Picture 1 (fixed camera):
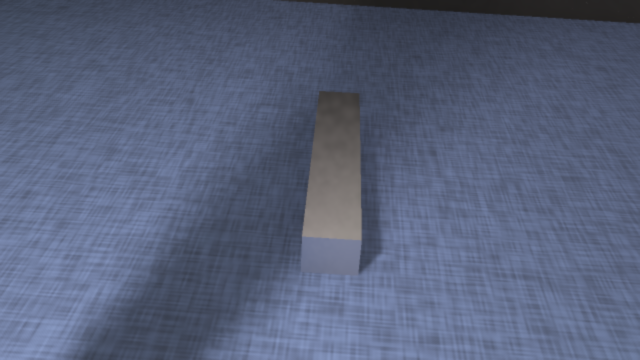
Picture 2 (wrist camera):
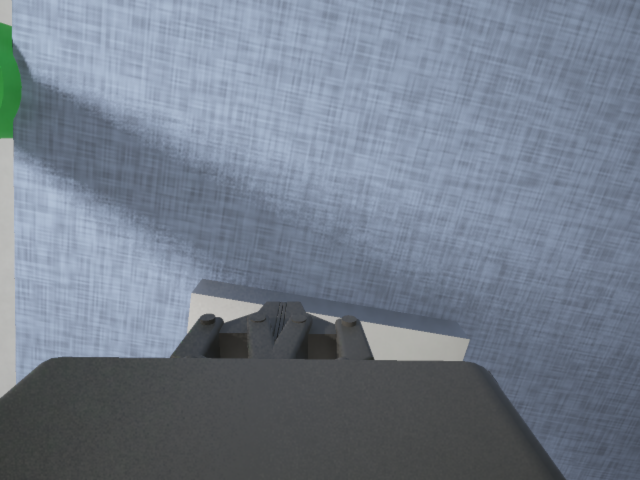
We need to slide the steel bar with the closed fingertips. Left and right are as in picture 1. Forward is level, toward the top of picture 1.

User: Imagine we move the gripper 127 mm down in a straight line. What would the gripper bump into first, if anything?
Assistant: Nothing
